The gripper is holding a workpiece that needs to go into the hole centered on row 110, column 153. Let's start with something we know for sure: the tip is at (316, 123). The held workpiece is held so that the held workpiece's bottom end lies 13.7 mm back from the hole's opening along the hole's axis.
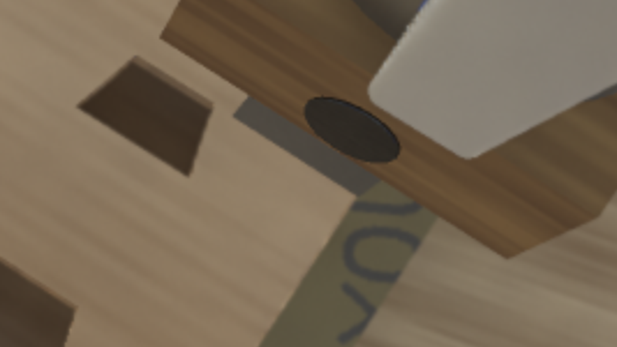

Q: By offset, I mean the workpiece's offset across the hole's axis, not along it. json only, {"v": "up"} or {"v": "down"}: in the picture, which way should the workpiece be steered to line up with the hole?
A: {"v": "up"}
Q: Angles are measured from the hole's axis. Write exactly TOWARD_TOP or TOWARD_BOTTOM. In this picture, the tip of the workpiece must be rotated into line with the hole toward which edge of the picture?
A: TOWARD_BOTTOM
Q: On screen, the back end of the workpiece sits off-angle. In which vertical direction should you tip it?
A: Up
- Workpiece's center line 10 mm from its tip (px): (353, 86)
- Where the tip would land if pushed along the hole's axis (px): (274, 171)
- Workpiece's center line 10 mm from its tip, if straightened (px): (353, 81)
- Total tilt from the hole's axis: 3°
